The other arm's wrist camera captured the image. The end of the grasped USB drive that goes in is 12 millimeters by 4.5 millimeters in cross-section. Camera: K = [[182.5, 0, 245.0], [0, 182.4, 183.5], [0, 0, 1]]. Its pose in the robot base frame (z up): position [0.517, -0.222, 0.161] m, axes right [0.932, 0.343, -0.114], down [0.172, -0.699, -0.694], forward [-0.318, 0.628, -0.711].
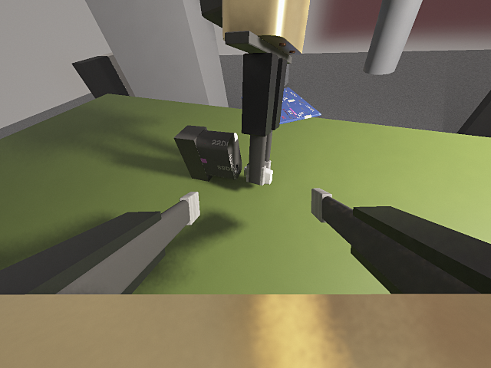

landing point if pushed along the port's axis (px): (235, 170)
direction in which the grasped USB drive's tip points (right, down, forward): [-0.91, -0.23, 0.35]
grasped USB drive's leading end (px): (244, 171)

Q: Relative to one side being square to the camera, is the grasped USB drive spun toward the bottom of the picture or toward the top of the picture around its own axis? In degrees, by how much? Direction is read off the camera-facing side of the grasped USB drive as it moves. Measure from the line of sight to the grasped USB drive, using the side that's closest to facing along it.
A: Unclear from this view: somewhere between 7 degrees down and 53 degrees down. A closer look or another angle would help.
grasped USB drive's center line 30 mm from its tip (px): (269, 177)

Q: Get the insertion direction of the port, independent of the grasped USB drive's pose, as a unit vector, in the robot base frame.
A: [-1.00, 0.00, 0.00]
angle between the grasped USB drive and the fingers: 90 degrees
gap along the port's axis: 11.2 mm

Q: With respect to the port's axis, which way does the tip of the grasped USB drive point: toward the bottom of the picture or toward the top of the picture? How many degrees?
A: up, 3 degrees
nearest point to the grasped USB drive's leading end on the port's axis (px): (245, 169)

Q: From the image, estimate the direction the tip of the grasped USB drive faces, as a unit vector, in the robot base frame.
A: [-1.00, 0.06, 0.02]

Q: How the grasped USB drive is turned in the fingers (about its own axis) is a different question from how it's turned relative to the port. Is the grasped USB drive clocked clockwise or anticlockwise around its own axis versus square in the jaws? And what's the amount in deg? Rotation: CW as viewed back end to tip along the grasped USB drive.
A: Hard to tell from this view: probably between 10 degrees clockwise and 35 degrees anticlockwise. A closer look or another angle would help.
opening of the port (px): (237, 168)

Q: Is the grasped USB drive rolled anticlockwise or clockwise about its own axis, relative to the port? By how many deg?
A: Unclear from this view: probably between 46 degrees clockwise and 1 degree clockwise. A closer look or another angle would help.

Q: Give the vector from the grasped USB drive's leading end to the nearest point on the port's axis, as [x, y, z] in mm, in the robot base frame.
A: [0.0, 4.0, -1.0]
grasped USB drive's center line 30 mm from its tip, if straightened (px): (269, 175)

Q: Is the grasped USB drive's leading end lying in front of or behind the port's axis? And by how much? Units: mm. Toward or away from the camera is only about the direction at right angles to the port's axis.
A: Hard to tell from this view: probably between 12.0 mm in front and 2.0 mm behind. I'd look again from closer, or from another side.
